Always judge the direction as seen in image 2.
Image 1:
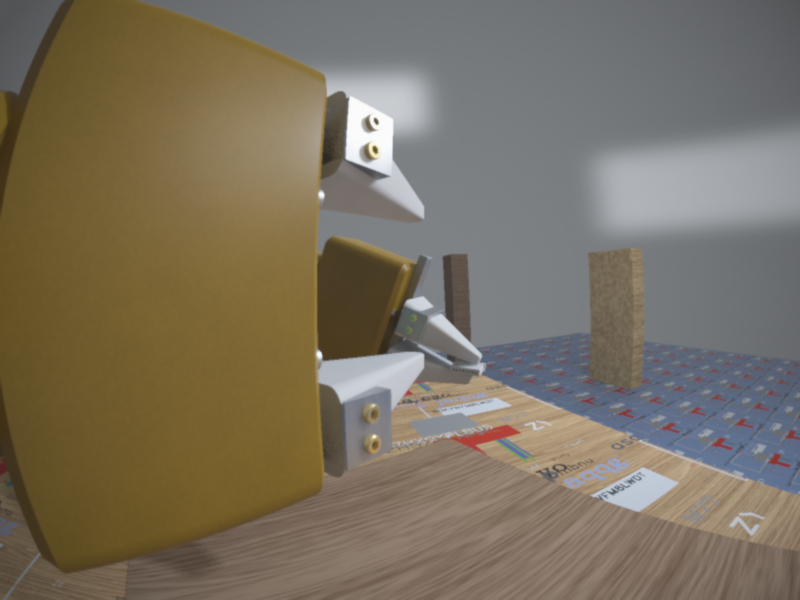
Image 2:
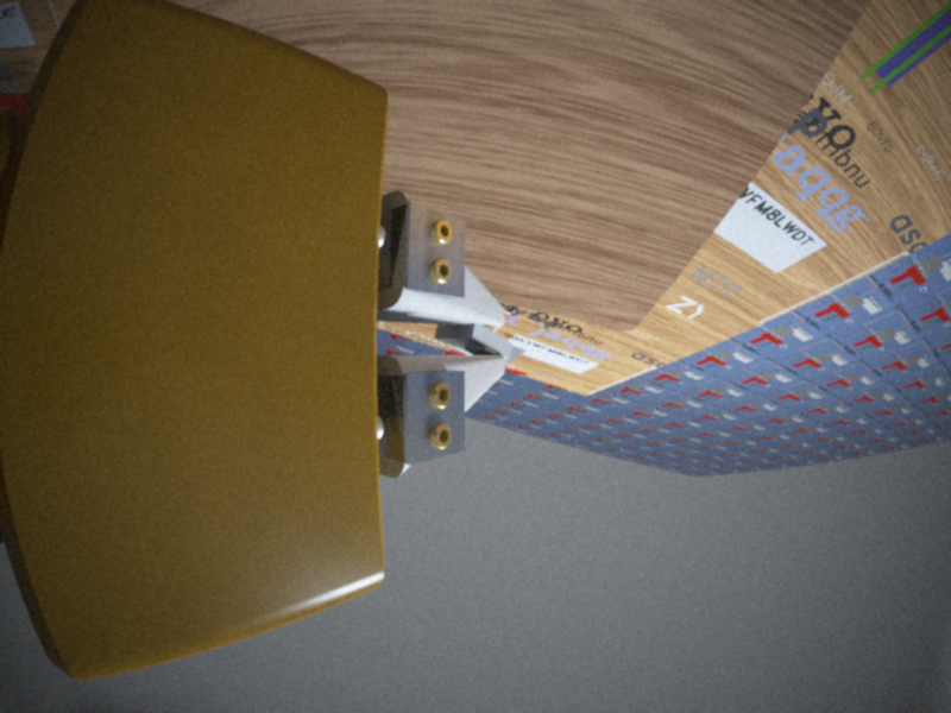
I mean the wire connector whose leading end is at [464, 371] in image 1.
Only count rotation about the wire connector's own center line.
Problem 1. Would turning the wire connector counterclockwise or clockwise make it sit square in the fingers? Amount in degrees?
16.9 degrees counterclockwise
